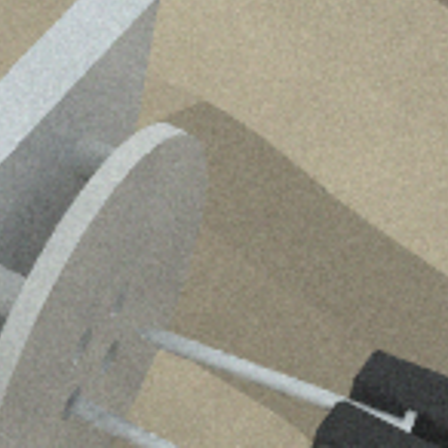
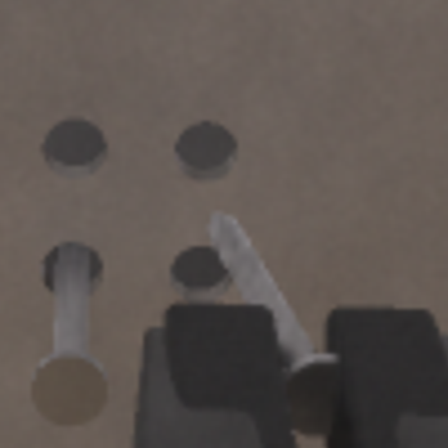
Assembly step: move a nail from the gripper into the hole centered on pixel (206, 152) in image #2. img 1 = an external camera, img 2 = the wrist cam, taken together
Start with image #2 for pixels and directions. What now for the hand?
Swing the nail's rear end 8.6 degrees left, pivoting on its tip. Move the nail 4.0 mm to the near side. Then guide it straight in.
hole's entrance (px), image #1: (120, 300)
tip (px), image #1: (134, 329)
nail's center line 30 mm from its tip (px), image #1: (387, 423)
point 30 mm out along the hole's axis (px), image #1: (360, 419)
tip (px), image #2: (214, 214)
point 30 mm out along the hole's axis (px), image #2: (228, 308)
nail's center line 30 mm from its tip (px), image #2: (311, 381)
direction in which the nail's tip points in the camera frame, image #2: [-0.06, -0.41, 0.91]
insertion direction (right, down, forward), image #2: [0.09, -0.42, 0.90]
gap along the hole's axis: 2.1 mm
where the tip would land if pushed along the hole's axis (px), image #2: (212, 204)
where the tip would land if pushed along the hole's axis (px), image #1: (118, 321)
